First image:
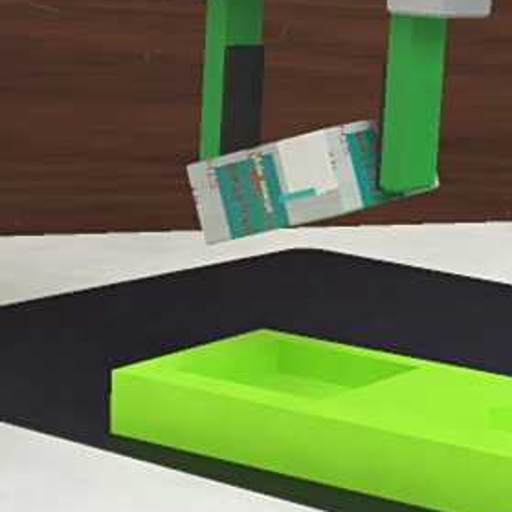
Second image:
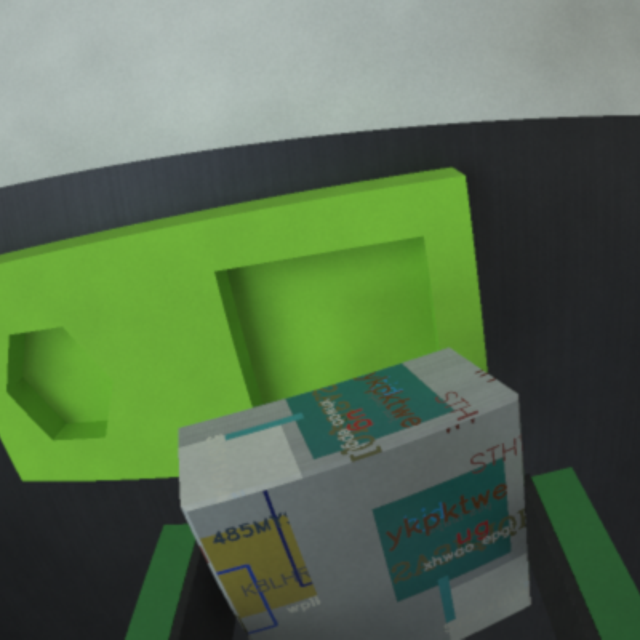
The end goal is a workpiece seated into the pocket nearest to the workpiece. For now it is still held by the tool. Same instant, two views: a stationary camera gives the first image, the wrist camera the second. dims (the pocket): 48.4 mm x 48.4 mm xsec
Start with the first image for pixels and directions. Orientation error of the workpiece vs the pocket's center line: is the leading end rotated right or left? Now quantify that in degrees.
right, 16°
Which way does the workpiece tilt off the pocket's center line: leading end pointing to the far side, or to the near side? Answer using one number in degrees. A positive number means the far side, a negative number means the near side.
-9
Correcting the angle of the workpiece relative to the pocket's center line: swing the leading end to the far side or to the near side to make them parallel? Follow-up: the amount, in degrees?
far side, 9°
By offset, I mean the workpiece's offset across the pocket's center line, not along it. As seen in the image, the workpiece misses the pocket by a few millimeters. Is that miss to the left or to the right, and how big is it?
To the right, 6 mm
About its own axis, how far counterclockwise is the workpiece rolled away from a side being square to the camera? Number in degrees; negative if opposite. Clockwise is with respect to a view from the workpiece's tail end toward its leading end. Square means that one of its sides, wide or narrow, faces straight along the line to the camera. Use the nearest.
-36
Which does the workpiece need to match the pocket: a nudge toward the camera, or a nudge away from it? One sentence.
It needs a nudge toward the camera.
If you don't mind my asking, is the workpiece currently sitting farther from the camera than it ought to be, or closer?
farther
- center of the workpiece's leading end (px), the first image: [324, 216]
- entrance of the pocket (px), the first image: [298, 368]
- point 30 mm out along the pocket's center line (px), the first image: [302, 260]
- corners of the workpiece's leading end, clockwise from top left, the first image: [209, 245], [306, 218], [437, 187], [344, 213]
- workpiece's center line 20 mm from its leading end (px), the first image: [306, 144]
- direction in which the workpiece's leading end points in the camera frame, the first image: [0.24, 0.97, 0.05]
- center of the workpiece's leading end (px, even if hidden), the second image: [347, 499]
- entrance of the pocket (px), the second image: [336, 351]
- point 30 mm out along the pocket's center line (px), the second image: [332, 419]
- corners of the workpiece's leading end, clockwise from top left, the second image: [182, 428], [445, 350], [471, 540], [264, 616]
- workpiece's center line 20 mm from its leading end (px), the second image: [387, 568]
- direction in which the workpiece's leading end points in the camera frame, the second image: [-0.38, -0.16, 0.91]
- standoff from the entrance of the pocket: 41 mm
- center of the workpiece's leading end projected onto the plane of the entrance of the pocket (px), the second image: [348, 390]
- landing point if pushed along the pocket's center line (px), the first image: [318, 360]
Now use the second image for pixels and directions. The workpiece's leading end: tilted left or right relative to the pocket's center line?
left
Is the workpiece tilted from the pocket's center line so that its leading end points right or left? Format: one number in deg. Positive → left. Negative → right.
17
